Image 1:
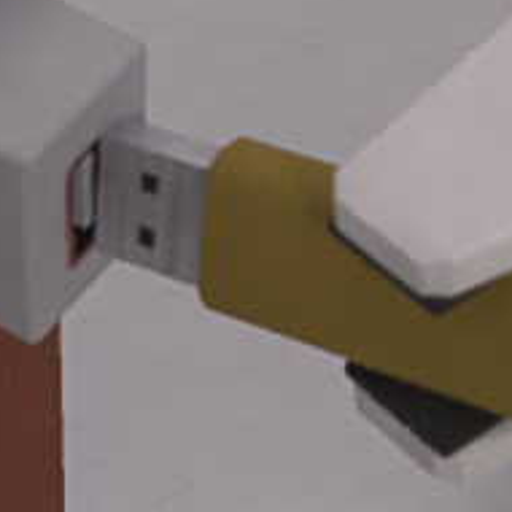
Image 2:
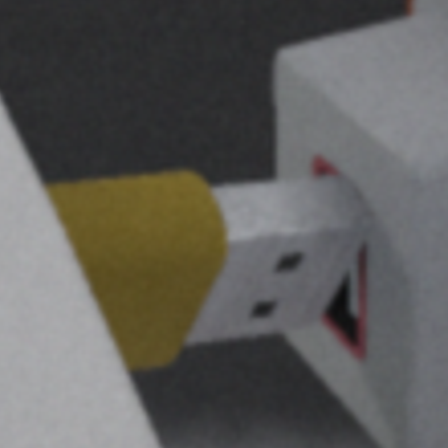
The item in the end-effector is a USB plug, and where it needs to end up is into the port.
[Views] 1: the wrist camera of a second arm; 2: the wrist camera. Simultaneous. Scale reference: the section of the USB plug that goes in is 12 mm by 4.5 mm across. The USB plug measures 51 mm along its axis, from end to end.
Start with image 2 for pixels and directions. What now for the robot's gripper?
Tilt the USB plug's back end 7 degrees down in the image and 9 degrees away from the camera, pivoting on its tip. Roll it 21 degrees counterclockwise, as seen from its back end. Shift the USB plug 1 mm down in the image and 2 mm away from the camera. Then guide it straight in.

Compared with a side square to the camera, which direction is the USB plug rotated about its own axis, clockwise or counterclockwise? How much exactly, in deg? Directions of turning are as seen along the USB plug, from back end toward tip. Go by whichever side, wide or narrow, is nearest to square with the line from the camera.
counterclockwise, 34 degrees

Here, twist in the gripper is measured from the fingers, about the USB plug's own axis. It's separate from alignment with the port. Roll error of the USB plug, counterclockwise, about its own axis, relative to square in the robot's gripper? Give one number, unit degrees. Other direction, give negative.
-21

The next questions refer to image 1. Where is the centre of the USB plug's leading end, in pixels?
(109, 184)

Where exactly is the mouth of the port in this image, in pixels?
(89, 200)

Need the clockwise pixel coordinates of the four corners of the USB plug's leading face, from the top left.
(98, 131), (127, 115), (120, 235), (92, 252)

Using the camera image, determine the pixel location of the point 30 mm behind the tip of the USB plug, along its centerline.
(401, 282)

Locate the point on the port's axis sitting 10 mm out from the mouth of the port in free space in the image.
(179, 249)

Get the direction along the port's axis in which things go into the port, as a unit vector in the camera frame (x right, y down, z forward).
[-0.81, -0.49, 0.32]

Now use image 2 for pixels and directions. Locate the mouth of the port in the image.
(339, 258)

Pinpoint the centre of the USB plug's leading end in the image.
(331, 251)

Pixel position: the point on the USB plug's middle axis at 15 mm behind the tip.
(142, 274)

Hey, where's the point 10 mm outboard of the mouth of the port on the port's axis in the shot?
(212, 293)

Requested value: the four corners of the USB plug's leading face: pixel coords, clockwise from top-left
(347, 171), (379, 222), (316, 328), (288, 277)

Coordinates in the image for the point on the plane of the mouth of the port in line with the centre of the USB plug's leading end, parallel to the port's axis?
(349, 246)

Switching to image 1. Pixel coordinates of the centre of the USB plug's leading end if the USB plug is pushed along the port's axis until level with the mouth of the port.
(97, 178)
